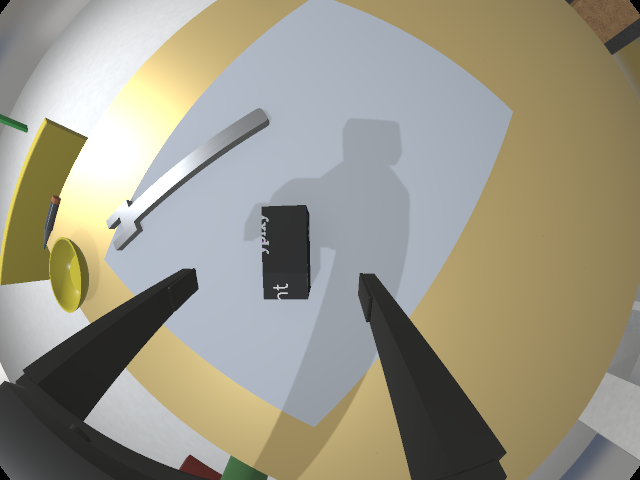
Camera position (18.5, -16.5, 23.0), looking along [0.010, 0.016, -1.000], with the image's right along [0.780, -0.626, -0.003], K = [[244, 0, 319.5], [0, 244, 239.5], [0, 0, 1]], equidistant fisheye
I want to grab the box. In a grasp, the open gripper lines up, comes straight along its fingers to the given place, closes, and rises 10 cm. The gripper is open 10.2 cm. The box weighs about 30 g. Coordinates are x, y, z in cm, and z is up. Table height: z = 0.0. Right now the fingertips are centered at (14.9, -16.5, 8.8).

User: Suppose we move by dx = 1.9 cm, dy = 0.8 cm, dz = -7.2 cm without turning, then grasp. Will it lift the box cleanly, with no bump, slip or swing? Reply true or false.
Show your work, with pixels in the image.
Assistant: Open fingertips: (243, 249) and (357, 250)
Their height above the table: 1.6 cm
Way in: clear.
The fingers overlap it by 3.7 cm from their tips.
Width at the pads: 3.3 cm
Once gripped, the pads press on it head-on.
Weight: about 30 g
Center of mass: (288, 251)
The pads can hold that.
Answer: true

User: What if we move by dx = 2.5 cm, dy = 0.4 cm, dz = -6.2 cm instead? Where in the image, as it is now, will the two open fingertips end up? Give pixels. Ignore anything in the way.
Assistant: (248, 248) and (366, 249)

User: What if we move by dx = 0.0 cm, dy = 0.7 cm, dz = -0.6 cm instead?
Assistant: (196, 269) and (350, 274)

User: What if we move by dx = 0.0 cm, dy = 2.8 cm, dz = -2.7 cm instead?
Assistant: (194, 244) and (327, 246)

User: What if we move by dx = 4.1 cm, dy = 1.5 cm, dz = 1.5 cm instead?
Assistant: (218, 217) and (403, 218)
